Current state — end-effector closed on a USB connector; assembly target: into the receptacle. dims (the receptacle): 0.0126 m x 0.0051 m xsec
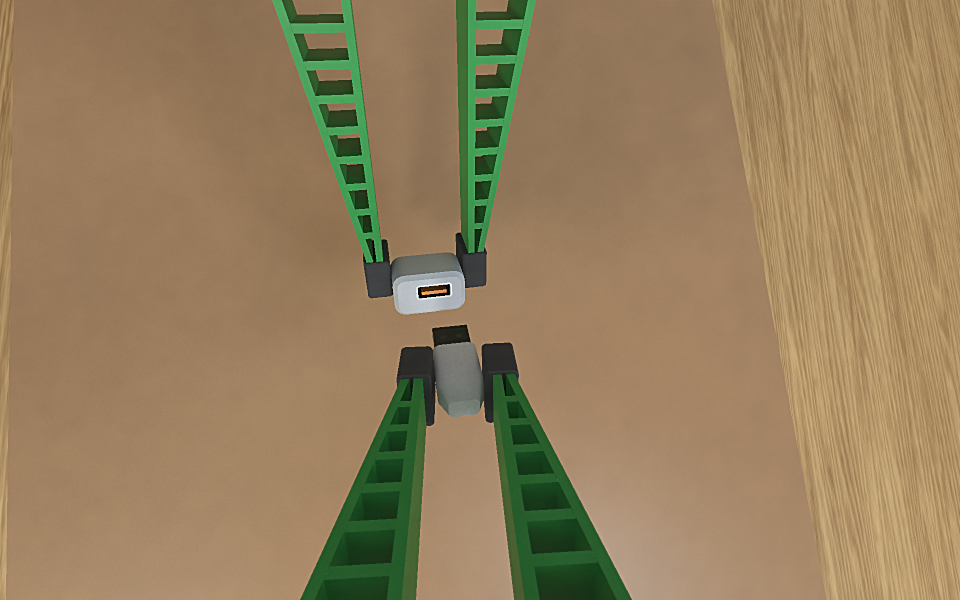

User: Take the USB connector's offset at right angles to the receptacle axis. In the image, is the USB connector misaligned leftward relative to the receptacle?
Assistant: No

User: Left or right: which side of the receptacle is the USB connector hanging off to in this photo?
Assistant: right

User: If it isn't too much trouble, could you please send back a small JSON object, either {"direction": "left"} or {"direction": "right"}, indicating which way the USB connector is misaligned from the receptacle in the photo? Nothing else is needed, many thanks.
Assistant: {"direction": "right"}

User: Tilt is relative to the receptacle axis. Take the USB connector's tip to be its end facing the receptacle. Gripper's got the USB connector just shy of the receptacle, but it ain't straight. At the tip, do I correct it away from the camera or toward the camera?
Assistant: Away

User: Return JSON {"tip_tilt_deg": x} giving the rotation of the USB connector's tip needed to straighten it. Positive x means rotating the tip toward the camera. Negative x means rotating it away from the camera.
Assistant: {"tip_tilt_deg": -4}

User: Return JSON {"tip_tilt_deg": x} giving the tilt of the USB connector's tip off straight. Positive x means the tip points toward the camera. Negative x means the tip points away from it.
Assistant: {"tip_tilt_deg": 4}

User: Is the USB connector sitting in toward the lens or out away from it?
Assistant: out

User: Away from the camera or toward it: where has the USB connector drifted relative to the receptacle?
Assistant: Away from it

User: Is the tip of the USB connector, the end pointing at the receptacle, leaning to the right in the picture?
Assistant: Yes

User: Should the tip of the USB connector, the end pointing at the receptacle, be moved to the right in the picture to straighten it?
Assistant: No
